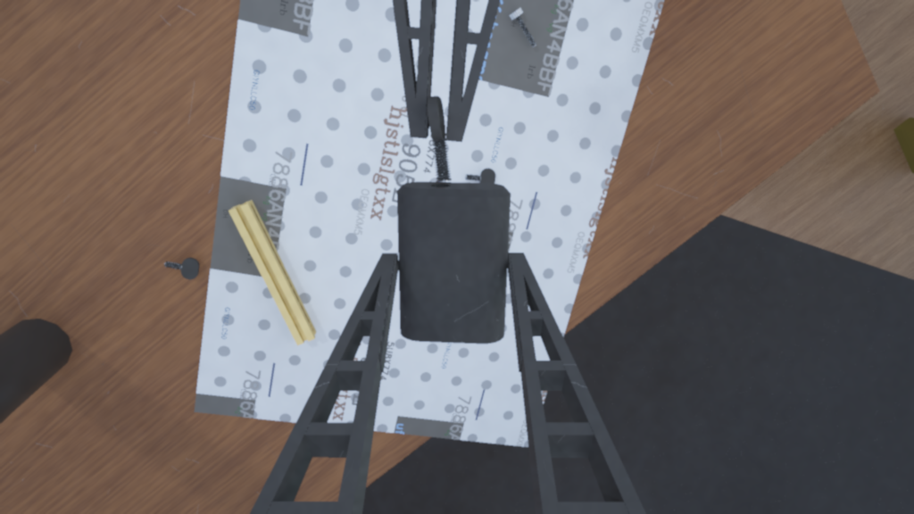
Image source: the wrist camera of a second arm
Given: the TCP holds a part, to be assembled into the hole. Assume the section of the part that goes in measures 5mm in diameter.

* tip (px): (443, 181)
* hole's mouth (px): (440, 185)
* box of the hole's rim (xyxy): [430, 183, 450, 187]
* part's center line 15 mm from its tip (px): (438, 129)
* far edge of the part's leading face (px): (443, 180)
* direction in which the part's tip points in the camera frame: [0.10, 0.97, 0.21]
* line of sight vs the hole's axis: 79.5 degrees
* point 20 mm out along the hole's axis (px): (440, 115)
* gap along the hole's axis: 0.0010 m
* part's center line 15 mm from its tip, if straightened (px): (444, 129)
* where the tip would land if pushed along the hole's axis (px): (443, 184)
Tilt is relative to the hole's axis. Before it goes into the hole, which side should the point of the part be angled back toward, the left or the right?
It should be angled back toward the left.
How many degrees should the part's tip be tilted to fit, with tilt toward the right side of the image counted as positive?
-6.5°
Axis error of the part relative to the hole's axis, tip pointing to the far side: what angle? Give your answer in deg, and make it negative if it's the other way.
-6.1
